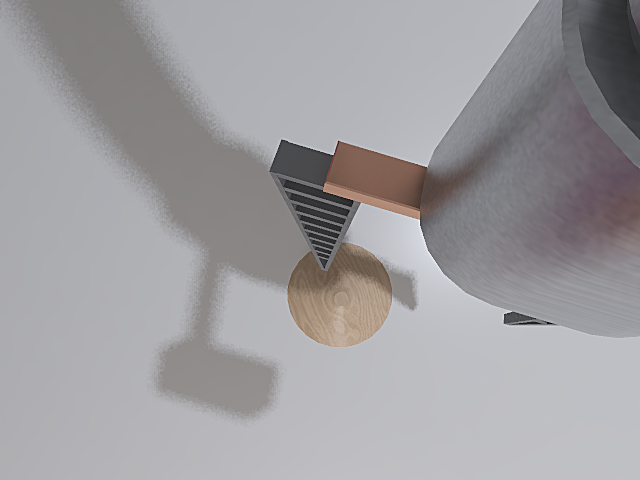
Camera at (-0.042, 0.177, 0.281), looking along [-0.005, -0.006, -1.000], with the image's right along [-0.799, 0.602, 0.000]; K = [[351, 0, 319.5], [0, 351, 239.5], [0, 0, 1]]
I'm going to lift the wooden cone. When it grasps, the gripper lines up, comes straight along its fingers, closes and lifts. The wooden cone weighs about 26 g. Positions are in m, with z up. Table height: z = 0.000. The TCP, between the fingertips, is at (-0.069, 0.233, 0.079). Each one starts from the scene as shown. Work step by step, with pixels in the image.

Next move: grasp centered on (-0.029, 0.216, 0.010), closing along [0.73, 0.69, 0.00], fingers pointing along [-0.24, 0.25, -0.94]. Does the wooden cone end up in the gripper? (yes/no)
Open fingertips: (325, 361) and (348, 226)
Their height above the table: 0.010 m
Way in: clear.
The fingers overlap it by 0.011 m from their tips.
They meet a corner or a slope.
That's too steep for friction to hold.
Answer: no

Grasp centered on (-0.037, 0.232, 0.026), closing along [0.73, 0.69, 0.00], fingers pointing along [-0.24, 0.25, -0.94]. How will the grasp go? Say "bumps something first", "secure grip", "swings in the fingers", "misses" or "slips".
Open fingertips: (347, 379) and (371, 237)
Their height above the table: 0.026 m
Way in: clear.
Between the pads: nothing. They close 0.009 m short of it.
Answer: misses
